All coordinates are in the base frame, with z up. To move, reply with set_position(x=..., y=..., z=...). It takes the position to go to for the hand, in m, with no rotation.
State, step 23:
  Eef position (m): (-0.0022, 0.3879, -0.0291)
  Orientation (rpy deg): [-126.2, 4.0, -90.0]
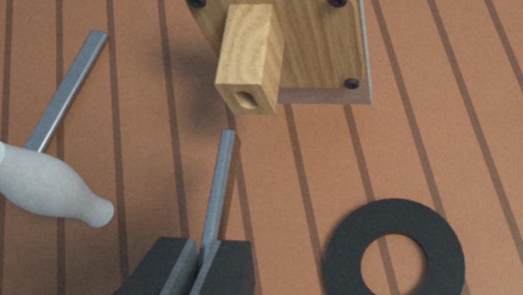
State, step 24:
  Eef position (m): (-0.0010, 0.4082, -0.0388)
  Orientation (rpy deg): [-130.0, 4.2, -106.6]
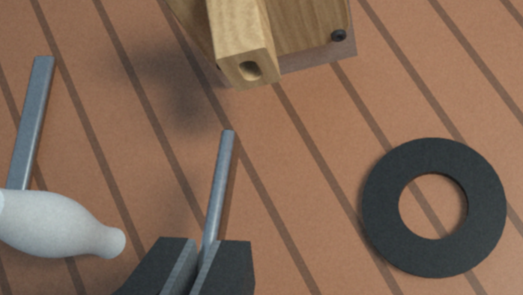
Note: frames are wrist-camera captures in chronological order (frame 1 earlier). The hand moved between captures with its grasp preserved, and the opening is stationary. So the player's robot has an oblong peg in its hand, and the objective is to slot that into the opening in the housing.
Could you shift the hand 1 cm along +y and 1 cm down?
set_position(x=-0.0010, y=0.4182, z=-0.0488)

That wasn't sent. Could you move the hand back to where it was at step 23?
set_position(x=-0.0022, y=0.3879, z=-0.0291)
